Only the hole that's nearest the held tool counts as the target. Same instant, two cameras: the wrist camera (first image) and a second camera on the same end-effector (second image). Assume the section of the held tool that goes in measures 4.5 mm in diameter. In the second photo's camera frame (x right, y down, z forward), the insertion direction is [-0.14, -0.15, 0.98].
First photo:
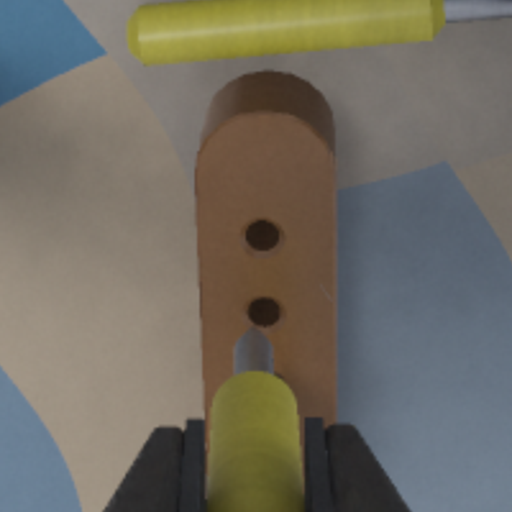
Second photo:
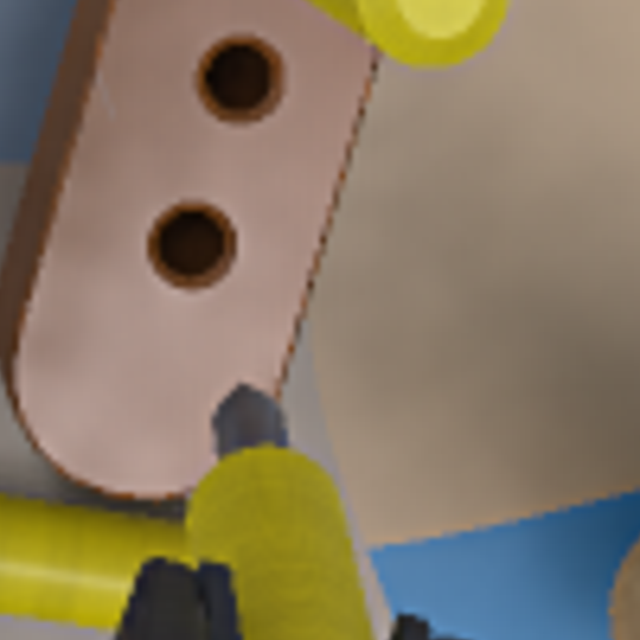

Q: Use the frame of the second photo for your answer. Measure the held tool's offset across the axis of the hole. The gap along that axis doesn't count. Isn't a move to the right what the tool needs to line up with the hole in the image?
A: Yes
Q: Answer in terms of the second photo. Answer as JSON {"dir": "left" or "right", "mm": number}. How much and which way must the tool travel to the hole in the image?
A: {"dir": "right", "mm": 1.2}
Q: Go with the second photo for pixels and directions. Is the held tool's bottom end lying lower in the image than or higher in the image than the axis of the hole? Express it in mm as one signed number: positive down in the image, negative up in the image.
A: 3.2
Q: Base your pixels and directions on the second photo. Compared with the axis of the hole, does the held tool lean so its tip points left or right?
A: right
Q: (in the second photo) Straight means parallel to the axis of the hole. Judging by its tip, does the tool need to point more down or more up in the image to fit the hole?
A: down
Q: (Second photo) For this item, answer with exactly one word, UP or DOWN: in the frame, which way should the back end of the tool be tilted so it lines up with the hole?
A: UP
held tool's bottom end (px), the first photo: (253, 328)
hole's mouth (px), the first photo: (262, 238)
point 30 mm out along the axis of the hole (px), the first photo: (252, 349)
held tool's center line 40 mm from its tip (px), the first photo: (255, 496)
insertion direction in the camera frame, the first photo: [0.04, -0.34, 0.94]
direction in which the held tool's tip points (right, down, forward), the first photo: [-0.01, -0.21, 0.98]
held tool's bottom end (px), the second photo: (241, 386)
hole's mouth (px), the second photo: (192, 245)
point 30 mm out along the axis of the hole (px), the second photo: (257, 333)
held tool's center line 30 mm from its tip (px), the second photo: (274, 573)
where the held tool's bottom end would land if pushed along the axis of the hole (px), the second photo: (176, 290)
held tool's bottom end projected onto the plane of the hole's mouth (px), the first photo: (263, 216)
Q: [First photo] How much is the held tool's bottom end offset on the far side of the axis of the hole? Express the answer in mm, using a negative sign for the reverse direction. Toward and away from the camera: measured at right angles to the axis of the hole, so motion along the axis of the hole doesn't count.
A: -3.4
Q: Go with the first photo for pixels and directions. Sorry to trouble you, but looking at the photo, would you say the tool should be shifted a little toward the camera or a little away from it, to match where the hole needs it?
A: away
